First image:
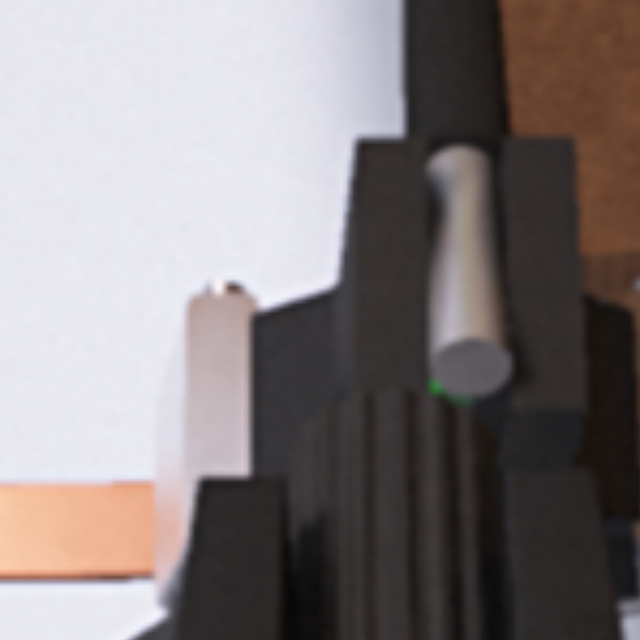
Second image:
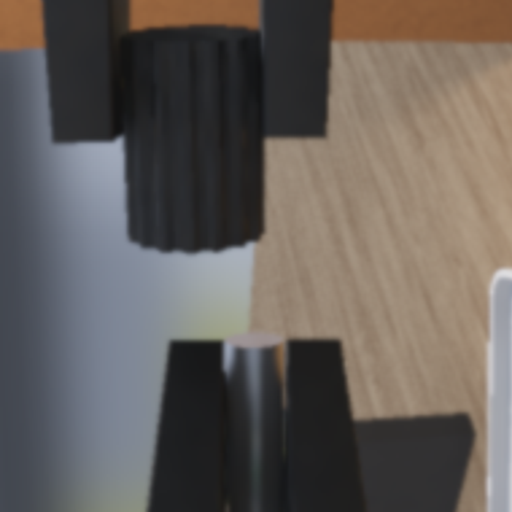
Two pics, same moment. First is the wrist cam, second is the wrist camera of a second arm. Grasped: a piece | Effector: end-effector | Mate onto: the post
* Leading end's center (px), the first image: (395, 451)
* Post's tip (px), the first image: (470, 367)
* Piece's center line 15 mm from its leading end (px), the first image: (398, 625)
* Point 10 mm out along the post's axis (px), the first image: (476, 459)
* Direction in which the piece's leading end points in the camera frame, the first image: [-0.04, -0.82, 0.58]
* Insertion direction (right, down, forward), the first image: [-0.05, -0.74, 0.67]
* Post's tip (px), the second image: (253, 339)
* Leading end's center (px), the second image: (196, 233)
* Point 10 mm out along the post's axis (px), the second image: (252, 249)
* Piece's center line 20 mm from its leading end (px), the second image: (191, 51)
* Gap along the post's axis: 11.4 mm
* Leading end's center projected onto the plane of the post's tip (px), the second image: (198, 335)
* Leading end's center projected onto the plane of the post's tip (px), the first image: (393, 345)
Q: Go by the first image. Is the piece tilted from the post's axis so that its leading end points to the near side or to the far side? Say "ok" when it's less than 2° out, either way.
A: Near side
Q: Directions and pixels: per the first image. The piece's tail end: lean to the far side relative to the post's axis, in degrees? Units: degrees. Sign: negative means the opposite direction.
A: 7
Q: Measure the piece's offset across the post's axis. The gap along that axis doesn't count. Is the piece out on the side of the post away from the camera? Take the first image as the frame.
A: No
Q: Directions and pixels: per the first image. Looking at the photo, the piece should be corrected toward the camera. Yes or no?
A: No
